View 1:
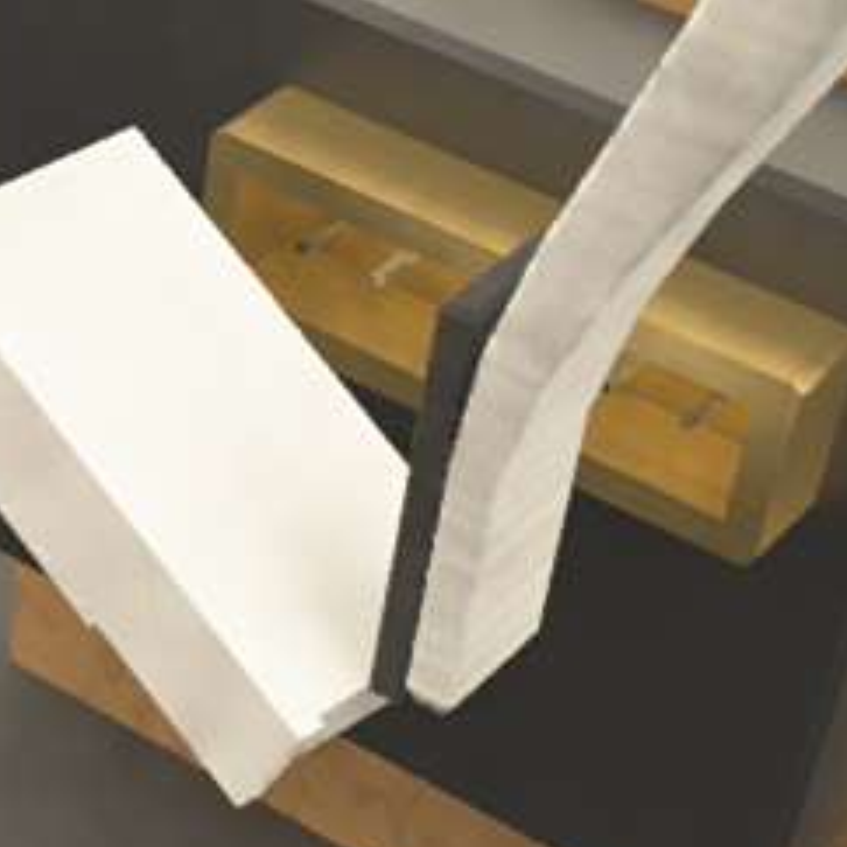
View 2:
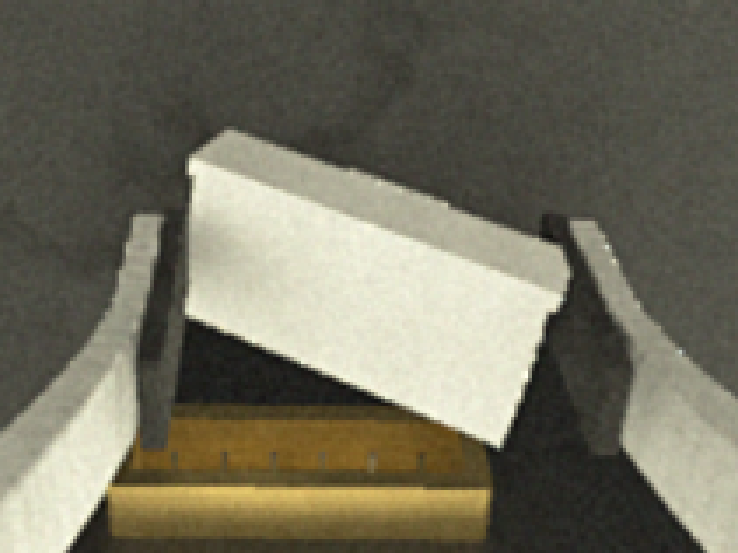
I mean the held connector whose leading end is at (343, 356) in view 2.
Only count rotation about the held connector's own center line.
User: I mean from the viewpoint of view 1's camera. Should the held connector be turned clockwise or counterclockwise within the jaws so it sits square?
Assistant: Counterclockwise

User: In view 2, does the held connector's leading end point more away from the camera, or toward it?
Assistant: Away
